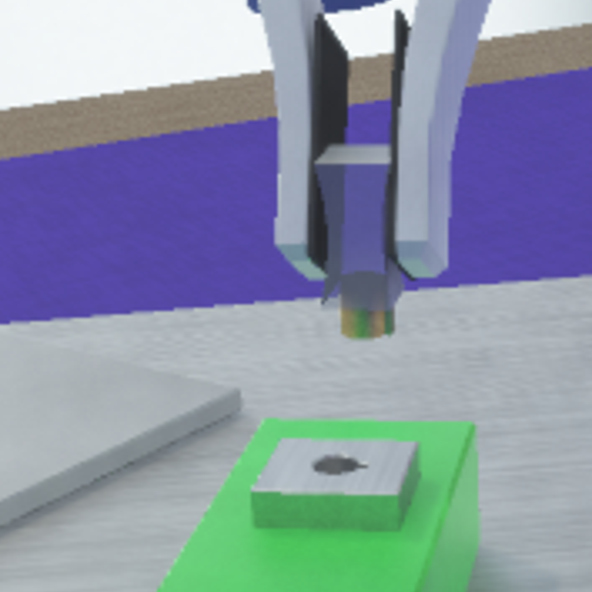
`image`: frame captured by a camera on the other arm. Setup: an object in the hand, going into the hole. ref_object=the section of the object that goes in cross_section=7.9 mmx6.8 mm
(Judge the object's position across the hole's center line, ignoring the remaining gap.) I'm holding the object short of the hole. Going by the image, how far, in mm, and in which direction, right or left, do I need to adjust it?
5.3 mm, left

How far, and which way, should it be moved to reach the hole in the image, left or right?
5.3 mm left
